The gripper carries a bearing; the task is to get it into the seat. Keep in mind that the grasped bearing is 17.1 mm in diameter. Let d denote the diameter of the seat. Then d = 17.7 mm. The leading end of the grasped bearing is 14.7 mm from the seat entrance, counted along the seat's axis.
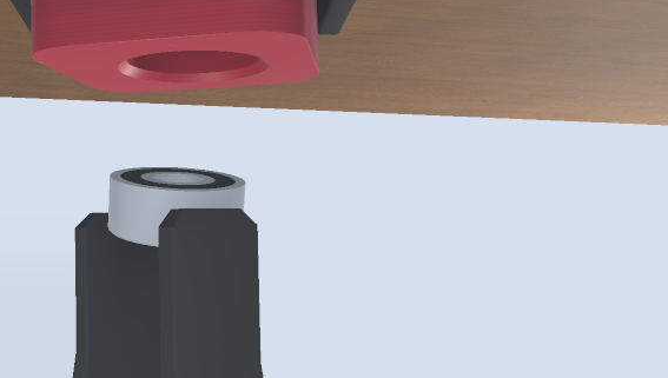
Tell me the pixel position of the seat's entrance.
(193, 68)
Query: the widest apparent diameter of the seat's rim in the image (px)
134 px
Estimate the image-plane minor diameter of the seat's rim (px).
28 px
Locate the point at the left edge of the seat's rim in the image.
(126, 69)
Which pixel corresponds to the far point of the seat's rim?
(193, 80)
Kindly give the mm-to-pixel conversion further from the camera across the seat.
1.6
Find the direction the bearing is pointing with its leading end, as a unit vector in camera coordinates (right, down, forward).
[0.06, -0.98, -0.18]
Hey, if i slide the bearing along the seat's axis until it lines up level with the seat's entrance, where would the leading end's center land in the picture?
(175, 63)
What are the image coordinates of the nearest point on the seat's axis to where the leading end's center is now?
(195, 179)
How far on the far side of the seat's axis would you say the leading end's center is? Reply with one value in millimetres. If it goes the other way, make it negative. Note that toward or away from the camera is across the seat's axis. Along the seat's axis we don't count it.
-3.2
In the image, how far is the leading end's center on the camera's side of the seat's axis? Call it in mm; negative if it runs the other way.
3.2
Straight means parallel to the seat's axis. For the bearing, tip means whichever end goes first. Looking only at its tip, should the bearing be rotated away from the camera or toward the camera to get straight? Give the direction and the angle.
Away from the camera, 13°
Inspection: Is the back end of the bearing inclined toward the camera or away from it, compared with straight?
The back end is inclined 13° away from the camera.
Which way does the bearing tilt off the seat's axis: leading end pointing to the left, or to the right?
Right
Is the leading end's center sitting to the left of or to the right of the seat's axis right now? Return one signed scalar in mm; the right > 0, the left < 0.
-2.3
